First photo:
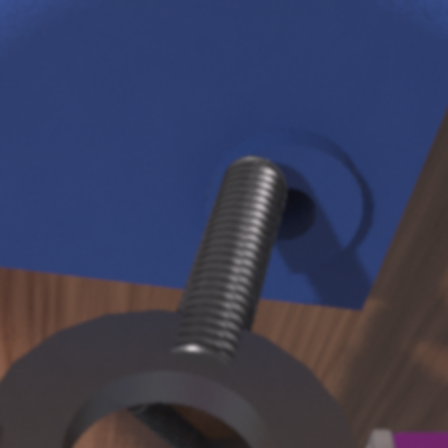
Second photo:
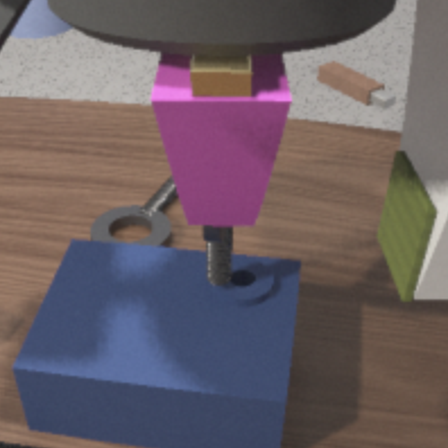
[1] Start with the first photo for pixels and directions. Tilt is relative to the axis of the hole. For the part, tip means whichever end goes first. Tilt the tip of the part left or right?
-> Left
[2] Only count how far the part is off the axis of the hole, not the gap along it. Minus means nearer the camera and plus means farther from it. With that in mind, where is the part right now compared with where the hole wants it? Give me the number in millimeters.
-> -7.9 mm
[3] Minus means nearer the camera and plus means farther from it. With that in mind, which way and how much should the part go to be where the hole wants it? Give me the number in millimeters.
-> +7.9 mm
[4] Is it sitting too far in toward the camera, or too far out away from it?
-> Too far in toward the camera
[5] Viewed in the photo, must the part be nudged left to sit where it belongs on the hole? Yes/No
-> No
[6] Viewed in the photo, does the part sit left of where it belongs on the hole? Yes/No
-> Yes
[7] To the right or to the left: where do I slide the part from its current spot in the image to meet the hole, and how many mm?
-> To the right, 3.4 mm
